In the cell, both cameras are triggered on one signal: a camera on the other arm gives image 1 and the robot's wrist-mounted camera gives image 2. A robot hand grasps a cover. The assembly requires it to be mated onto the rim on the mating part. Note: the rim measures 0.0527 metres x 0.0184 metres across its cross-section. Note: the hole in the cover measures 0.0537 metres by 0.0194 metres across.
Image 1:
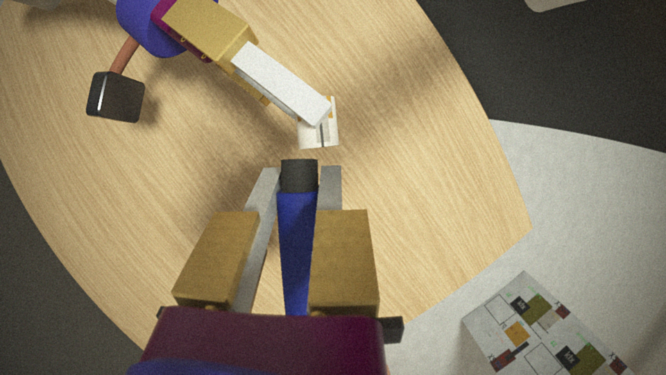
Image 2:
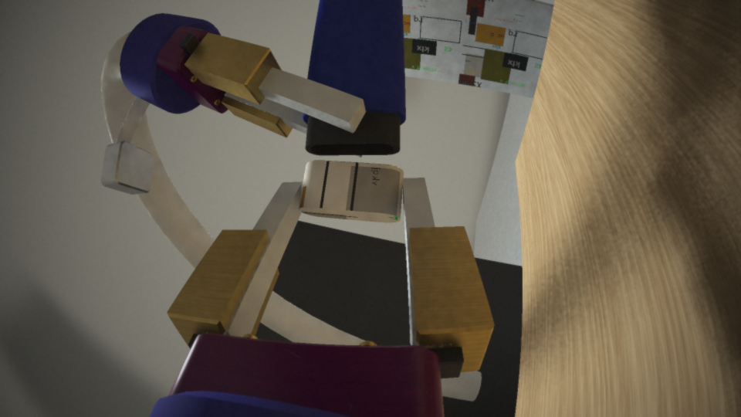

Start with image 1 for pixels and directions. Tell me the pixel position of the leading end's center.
(320, 146)
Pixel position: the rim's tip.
(301, 159)
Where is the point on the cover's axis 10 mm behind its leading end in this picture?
(319, 131)
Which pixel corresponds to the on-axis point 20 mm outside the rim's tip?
(300, 128)
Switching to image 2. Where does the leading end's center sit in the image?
(354, 169)
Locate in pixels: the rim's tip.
(352, 149)
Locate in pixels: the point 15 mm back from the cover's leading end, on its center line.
(351, 194)
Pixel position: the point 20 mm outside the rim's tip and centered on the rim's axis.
(350, 184)
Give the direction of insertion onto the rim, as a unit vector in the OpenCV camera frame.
[0.03, -0.98, 0.20]
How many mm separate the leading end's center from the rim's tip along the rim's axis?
7.5 mm
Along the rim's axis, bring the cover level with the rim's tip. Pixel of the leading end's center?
(355, 157)
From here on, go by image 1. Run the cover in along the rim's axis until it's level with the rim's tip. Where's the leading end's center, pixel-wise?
(321, 158)
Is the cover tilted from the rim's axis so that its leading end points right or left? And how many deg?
4° right
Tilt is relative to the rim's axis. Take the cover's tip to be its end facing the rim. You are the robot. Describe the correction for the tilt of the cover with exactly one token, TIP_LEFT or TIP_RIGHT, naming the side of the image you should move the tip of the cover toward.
TIP_LEFT
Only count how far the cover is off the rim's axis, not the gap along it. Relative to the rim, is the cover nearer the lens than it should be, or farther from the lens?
Nearer
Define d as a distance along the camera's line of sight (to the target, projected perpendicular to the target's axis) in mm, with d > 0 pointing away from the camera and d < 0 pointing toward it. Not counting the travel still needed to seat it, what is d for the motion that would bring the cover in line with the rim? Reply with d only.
1.3
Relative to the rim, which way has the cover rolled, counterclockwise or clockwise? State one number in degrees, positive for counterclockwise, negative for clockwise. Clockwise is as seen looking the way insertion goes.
0
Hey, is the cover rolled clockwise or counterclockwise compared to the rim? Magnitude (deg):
0°
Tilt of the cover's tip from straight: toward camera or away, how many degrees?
Away, 4°
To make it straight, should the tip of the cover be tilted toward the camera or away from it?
The tip should be tilted 4° toward the camera.
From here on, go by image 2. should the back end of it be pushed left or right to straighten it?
right
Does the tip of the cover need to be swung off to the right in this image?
No.
